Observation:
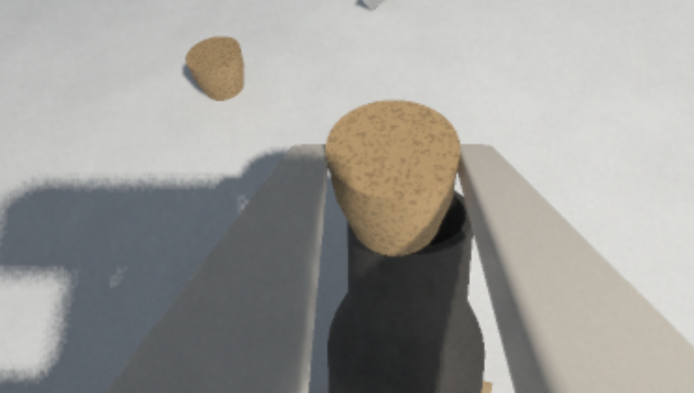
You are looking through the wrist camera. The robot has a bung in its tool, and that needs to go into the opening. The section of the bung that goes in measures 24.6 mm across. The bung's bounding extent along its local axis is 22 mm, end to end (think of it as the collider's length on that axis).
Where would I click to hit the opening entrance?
(410, 210)
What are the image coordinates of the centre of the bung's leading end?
(395, 217)
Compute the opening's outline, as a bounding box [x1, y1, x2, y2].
[355, 179, 465, 246]
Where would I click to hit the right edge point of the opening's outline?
(465, 213)
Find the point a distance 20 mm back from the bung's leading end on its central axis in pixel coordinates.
(392, 152)
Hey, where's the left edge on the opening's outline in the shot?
(355, 207)
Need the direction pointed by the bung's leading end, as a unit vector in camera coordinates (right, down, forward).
[0.06, 0.80, 0.60]
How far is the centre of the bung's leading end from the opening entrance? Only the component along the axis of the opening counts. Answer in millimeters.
4 mm
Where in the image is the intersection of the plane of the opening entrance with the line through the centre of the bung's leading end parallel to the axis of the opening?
(394, 232)
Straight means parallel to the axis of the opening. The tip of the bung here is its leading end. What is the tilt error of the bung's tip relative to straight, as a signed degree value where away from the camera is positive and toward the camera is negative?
+16°
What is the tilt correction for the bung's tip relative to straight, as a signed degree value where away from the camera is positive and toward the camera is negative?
-16°
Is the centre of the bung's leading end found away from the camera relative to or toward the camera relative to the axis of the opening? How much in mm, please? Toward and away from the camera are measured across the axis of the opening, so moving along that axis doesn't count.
toward, 8 mm
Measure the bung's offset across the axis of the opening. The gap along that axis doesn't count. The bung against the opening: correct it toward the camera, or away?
away
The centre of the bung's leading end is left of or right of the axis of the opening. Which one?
left
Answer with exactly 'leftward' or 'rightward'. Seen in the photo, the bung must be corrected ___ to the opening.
rightward
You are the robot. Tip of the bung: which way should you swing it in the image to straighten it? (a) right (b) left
b
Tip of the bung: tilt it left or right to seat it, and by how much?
Left by 2°
